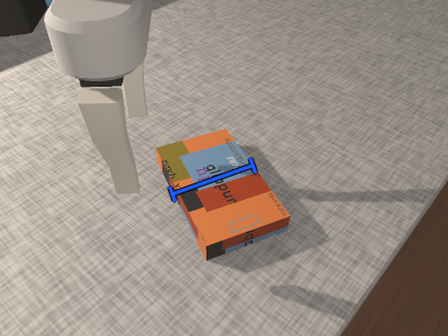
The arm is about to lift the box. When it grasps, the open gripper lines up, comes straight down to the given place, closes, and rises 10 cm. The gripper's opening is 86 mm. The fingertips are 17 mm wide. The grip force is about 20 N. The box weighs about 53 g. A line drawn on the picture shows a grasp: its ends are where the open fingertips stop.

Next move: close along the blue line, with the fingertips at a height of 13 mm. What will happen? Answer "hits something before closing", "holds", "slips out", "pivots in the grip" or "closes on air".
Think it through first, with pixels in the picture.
Open fingertips: (172, 194) and (252, 165)
Way in: clear.
The fingers overlap it by 8 mm from their tips.
Width at the pads: 78 mm
Once gripped, the pads press on it head-on.
Weight: about 53 g
Center of mass: (217, 186), 8 mm horizontally from the middle of where it's gripped
The pads can hold that.
Answer: holds
